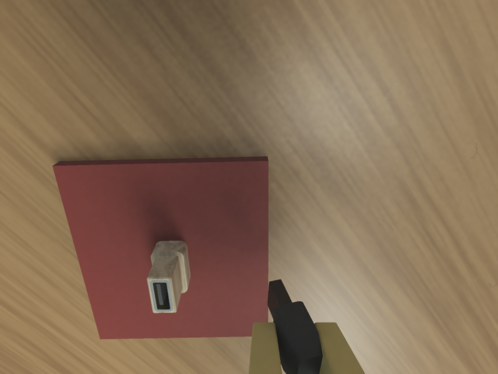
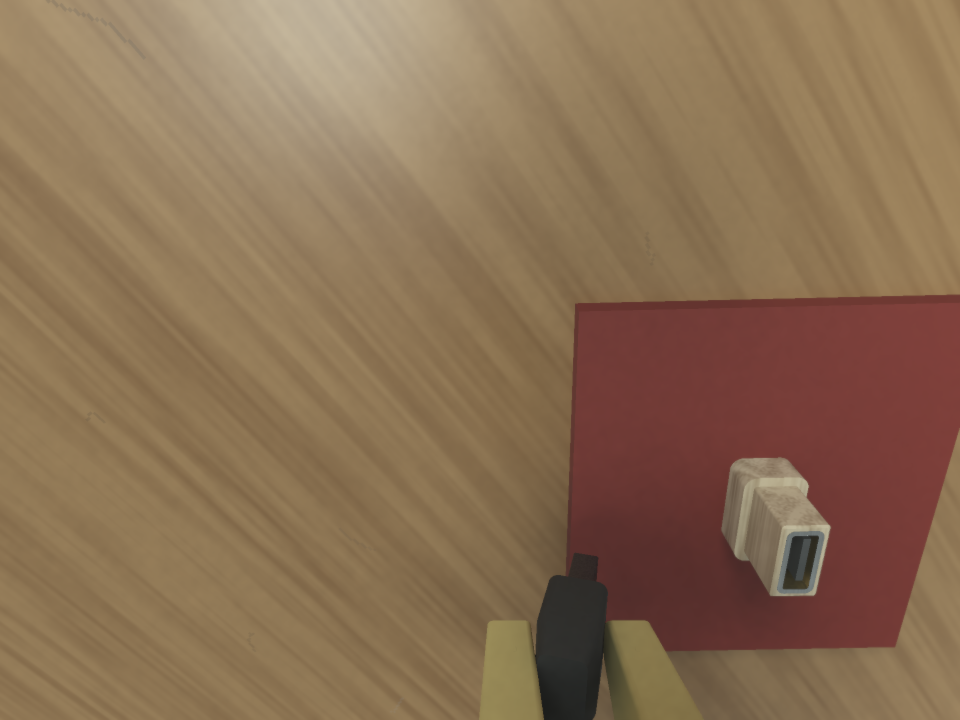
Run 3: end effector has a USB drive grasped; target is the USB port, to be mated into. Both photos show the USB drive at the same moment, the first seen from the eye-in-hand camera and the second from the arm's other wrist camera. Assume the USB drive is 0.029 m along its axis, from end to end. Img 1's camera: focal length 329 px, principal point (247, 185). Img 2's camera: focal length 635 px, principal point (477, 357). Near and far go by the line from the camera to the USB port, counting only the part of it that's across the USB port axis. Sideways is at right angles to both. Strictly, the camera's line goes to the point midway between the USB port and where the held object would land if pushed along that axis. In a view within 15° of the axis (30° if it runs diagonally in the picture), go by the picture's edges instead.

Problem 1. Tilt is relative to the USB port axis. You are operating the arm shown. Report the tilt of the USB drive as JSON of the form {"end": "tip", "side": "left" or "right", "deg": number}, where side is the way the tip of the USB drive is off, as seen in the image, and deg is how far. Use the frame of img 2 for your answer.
{"end": "tip", "side": "right", "deg": 10.7}
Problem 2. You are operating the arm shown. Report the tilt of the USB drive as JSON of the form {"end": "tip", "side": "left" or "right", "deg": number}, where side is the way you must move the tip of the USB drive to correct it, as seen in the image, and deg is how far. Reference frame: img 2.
{"end": "tip", "side": "left", "deg": 10.7}
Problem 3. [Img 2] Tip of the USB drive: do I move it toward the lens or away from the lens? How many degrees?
Toward the lens, 14.3°
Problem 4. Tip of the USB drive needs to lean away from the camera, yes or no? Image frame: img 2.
No
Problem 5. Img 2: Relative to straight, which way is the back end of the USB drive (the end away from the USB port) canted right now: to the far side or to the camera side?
Camera side
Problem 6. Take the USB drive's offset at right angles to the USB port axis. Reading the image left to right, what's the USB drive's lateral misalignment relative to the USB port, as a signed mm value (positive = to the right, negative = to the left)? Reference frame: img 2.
-37.6 mm
